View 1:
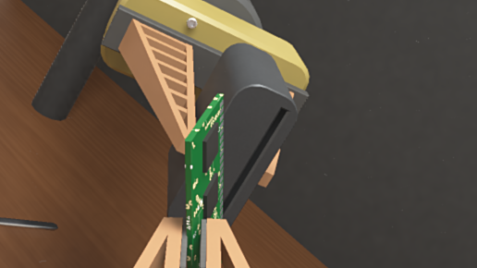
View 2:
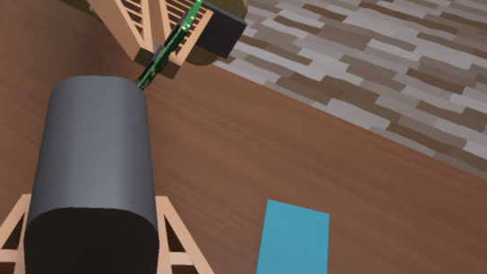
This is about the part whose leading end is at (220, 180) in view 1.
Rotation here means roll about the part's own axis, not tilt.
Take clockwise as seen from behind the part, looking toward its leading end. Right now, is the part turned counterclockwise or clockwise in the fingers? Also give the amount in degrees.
3 degrees counterclockwise
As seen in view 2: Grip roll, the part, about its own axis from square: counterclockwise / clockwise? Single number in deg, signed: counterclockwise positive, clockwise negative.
-3
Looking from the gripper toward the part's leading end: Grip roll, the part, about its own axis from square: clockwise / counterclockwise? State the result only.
Counterclockwise
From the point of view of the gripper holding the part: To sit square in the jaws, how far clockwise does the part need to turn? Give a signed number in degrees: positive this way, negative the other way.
3
